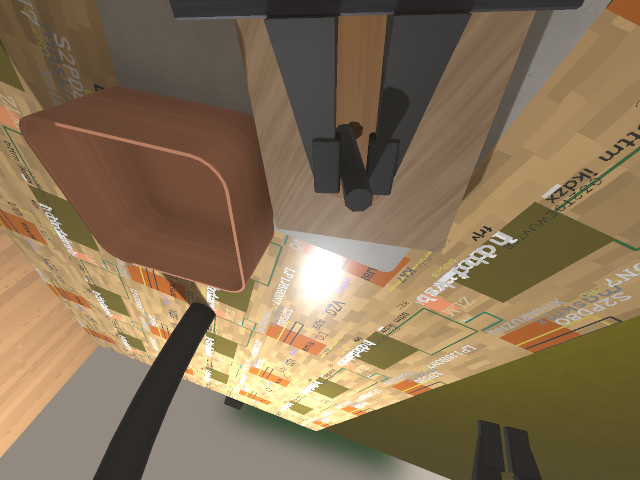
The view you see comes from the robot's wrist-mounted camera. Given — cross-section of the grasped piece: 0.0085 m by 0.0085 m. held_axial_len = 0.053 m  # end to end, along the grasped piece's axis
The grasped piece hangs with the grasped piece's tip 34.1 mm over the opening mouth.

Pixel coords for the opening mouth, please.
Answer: (354, 130)
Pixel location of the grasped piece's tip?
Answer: (343, 133)
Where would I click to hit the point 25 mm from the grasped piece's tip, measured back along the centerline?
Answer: (349, 159)
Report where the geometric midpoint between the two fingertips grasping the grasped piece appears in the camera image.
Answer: (352, 189)
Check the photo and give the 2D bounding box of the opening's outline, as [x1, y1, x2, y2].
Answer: [345, 121, 362, 138]
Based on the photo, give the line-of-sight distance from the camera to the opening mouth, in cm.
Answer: 16.7 cm
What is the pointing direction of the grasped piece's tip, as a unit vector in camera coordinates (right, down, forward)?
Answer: [-0.03, -0.68, 0.73]
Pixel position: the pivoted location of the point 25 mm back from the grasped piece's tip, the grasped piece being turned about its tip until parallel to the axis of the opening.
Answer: (331, 159)
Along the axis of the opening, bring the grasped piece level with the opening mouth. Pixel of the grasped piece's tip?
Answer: (355, 108)
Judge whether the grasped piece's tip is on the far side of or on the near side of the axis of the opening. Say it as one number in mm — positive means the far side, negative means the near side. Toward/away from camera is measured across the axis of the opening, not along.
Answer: -11.0
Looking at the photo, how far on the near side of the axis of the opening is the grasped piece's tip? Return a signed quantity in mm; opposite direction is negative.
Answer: 11.0
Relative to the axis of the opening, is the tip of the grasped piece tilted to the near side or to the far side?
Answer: far side
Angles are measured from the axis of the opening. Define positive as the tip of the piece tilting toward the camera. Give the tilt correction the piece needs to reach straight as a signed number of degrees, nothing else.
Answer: 7
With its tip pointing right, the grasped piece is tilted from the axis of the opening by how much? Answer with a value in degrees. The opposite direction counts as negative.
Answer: -15
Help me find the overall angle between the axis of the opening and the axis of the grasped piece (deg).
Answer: 16°
